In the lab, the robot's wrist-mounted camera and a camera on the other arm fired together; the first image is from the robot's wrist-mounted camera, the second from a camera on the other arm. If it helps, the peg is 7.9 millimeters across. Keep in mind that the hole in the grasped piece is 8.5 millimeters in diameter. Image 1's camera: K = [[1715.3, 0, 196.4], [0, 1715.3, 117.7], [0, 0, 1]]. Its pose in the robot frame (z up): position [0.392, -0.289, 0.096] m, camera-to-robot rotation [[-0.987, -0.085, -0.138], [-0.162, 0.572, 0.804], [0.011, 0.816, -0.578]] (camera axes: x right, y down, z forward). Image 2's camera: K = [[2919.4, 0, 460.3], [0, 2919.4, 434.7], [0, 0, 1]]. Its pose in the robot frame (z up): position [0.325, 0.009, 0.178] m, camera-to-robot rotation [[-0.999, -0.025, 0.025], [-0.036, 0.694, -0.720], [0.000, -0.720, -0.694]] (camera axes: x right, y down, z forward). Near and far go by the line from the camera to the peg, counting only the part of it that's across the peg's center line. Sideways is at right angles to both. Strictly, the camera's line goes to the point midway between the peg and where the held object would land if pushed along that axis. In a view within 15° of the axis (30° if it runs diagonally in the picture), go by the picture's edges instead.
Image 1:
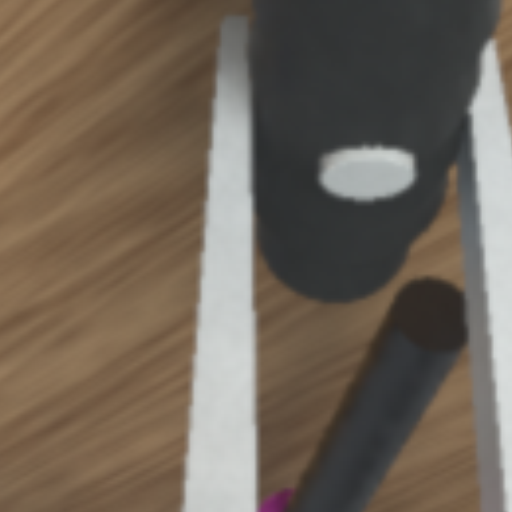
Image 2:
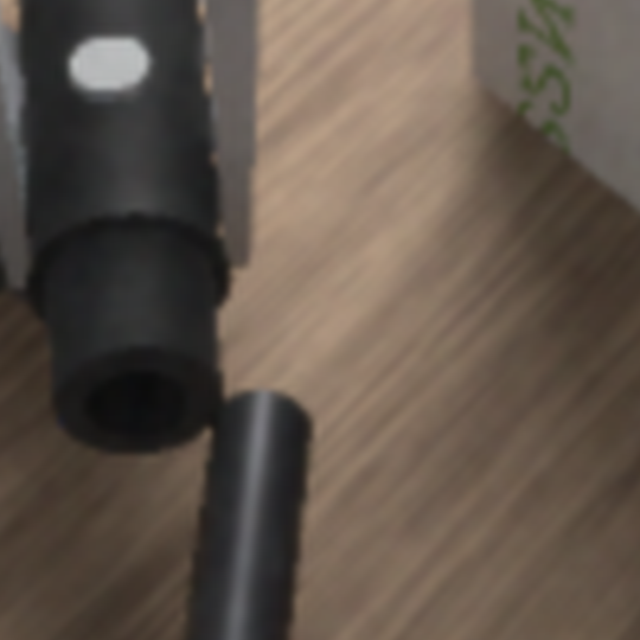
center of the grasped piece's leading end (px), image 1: (333, 232)
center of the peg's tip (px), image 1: (434, 314)
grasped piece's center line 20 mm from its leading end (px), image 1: (351, 129)
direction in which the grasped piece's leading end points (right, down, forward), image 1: [0.00, 0.46, 0.89]
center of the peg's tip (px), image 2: (262, 425)
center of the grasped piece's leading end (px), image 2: (139, 404)
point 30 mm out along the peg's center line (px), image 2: (292, 183)
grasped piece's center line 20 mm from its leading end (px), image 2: (125, 223)
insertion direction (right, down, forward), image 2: [-0.04, 0.69, -0.72]
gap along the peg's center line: 6 mm
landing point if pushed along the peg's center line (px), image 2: (130, 459)
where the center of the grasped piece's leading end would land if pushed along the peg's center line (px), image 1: (318, 267)

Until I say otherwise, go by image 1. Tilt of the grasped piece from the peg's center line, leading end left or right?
right

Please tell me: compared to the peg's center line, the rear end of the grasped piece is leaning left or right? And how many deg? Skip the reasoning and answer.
4.9° left

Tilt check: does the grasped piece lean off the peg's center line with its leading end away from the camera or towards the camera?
away

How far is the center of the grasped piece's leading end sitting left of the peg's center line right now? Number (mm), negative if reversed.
11

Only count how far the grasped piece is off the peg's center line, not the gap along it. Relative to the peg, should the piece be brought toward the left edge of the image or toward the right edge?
It should be brought toward the right edge.

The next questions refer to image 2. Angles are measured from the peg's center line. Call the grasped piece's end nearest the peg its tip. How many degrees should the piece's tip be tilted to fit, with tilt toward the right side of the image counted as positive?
-10.5°
